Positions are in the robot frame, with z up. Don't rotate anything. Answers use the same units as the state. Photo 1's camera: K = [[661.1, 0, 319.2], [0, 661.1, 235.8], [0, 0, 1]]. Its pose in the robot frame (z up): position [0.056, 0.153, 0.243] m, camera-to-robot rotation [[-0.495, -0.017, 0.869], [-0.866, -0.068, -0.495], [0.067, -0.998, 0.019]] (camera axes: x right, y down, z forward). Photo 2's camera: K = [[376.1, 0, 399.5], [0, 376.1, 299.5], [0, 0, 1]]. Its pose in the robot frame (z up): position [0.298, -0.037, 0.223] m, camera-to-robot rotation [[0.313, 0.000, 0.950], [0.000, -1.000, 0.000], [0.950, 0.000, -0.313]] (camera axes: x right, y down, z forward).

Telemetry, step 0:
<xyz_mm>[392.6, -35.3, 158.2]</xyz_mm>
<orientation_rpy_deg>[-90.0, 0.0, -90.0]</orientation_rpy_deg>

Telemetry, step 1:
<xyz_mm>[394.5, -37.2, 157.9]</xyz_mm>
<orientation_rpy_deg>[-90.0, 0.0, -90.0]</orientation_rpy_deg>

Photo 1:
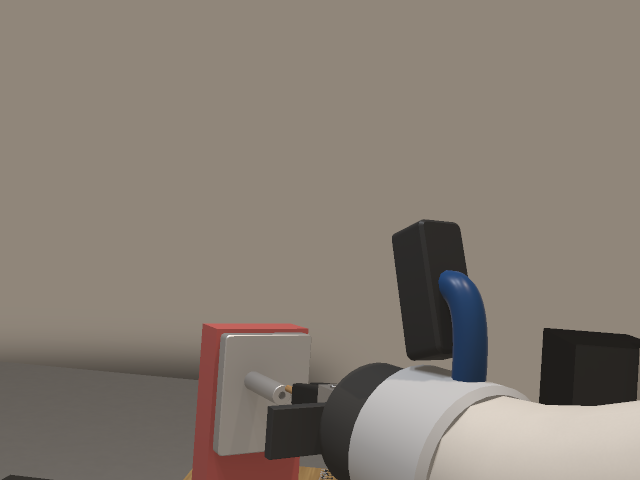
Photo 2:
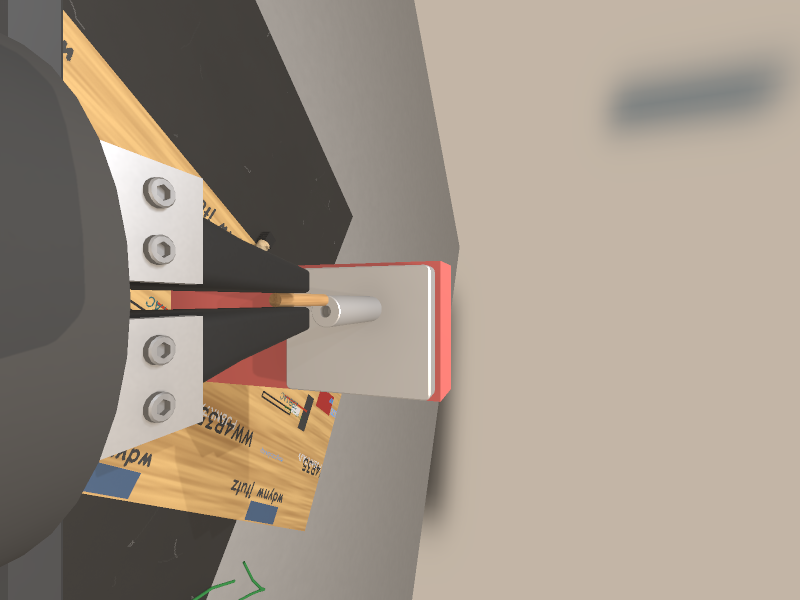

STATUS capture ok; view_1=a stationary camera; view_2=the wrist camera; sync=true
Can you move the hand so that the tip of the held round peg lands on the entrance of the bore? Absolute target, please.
[410.2, -41.7, 149.8]
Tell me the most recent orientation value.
[-90.0, 0.0, -90.0]
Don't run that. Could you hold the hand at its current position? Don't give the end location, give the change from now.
[0.0, 0.0, 0.0]
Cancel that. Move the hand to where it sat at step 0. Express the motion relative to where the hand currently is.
[-1.9, 1.9, 0.3]
